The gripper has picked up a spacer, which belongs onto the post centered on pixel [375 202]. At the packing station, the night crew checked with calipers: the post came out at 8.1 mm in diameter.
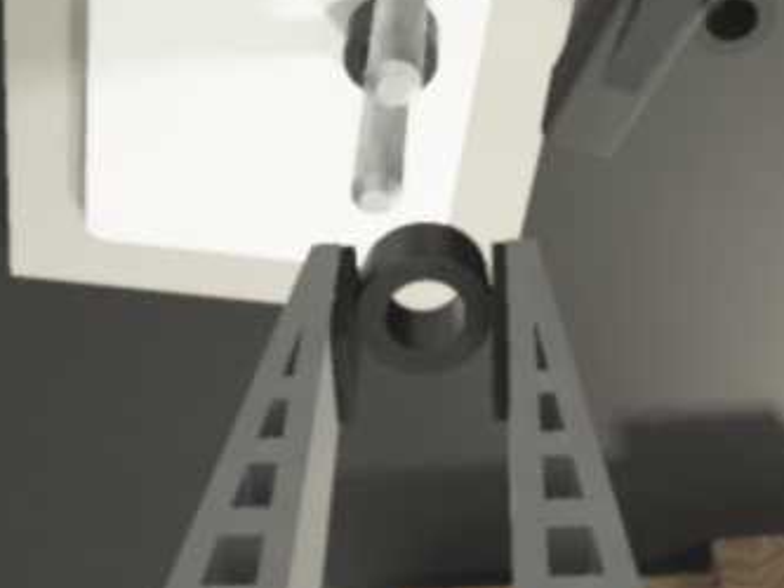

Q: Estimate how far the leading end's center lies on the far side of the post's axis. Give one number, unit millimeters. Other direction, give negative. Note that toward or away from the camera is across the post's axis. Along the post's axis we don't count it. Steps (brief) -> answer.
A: Leading end at [424, 276], post at [375, 202]
Gap along the axis ≈ 21.7 mm
Pushed straight on, it lands at [429, 169]
Its miss has a component of 36.3 px closer to the camera
Scale that way ≈ 5.27 px/mm
Offset = 36.3 / 5.27 = 6.9 mm
So: -6.9
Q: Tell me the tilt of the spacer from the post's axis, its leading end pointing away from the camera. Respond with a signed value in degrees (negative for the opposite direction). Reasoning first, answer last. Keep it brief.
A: Leading end at [424, 276]
10 mm back along its center line: [425, 321]
If it were straight, that would be at [420, 334]
The difference has a component of 11.9 px closer to the camera
At about 5.85 px/mm, that's 11.9 / 5.85 = 2.0 mm
Its rear end leans asin(2.0 / 10) = 12° that way, so its leading end points farther from the camera
So: +12
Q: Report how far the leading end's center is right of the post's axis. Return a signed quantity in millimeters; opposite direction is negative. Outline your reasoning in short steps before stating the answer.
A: Leading end at [424, 276], post at [375, 202]
Gap along the axis ≈ 21.7 mm
Pushed straight on, it lands at [429, 169]
Its miss has a component of 51.6 px right
Scale that way ≈ 6.8 px/mm
Offset = 51.6 / 6.8 = 7.6 mm
So: +7.6
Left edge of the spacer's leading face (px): [359, 274]
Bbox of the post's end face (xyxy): [360, 190, 390, 213]
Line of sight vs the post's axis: 41°
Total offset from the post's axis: 10.2 mm
